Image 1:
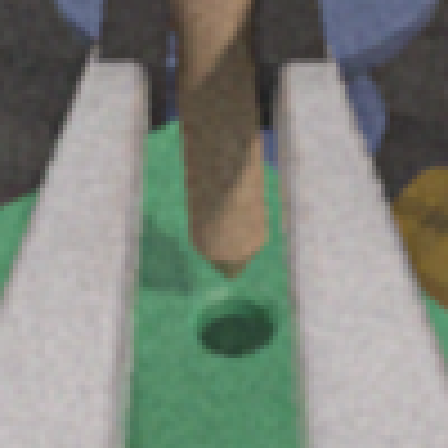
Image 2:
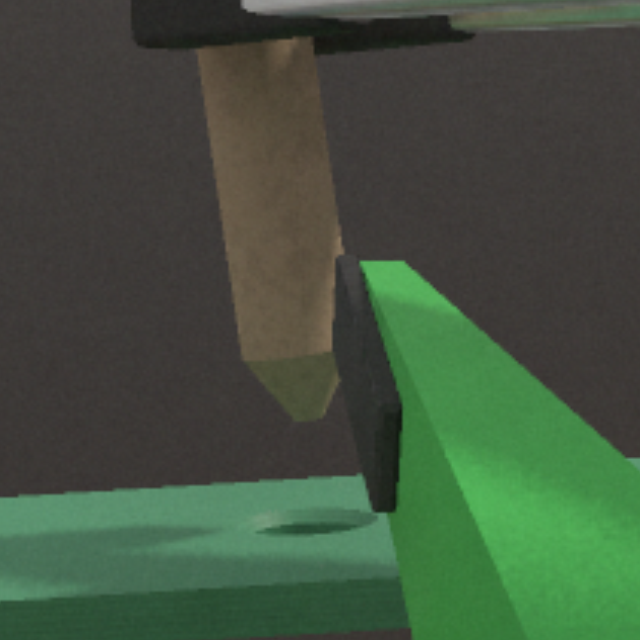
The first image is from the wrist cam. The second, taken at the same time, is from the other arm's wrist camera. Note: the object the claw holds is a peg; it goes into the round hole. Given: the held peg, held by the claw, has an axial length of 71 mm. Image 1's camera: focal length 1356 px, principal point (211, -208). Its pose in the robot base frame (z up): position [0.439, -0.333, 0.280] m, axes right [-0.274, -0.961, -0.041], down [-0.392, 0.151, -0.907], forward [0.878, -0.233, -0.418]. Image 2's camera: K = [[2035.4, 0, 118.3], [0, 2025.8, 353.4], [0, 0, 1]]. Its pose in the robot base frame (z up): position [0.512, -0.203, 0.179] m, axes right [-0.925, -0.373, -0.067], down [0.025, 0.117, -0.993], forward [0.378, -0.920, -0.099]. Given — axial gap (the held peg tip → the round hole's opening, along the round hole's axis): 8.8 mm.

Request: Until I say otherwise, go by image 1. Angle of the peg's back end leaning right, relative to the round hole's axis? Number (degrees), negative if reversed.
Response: -1
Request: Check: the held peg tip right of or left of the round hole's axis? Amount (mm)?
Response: 0 mm
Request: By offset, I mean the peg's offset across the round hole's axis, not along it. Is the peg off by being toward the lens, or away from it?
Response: Toward the lens, 1 mm.
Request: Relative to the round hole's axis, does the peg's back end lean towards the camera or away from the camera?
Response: away
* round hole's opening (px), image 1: (233, 320)
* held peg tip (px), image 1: (231, 272)
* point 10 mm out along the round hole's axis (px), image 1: (231, 260)
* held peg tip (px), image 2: (308, 419)
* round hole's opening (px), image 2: (307, 521)
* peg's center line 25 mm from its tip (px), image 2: (265, 123)
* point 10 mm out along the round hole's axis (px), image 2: (300, 404)
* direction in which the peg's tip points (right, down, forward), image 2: [0.15, 0.99, 0.07]
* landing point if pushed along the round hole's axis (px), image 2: (314, 522)
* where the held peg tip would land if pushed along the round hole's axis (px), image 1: (233, 325)
